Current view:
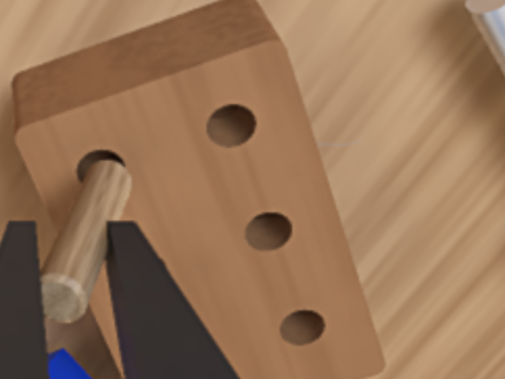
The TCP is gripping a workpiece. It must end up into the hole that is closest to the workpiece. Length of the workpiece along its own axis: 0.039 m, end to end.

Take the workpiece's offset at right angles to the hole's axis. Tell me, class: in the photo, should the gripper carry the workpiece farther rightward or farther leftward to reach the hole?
It should carry it farther leftward.
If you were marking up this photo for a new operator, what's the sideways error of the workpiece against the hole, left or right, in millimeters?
Right, 1.2 mm
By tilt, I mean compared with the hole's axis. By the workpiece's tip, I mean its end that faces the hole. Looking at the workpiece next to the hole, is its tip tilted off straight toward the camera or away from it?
Its tip is tilted off away from the camera.
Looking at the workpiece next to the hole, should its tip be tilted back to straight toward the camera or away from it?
Its tip should be tilted back toward the camera.
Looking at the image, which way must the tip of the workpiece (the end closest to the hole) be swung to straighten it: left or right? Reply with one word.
left
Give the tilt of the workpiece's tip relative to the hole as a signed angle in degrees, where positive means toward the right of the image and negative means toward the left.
+16°
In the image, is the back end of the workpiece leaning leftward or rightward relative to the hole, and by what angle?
Leftward, 16°
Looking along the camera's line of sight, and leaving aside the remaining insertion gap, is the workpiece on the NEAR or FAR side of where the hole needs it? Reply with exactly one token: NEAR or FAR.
FAR
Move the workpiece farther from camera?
No
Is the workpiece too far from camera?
Yes
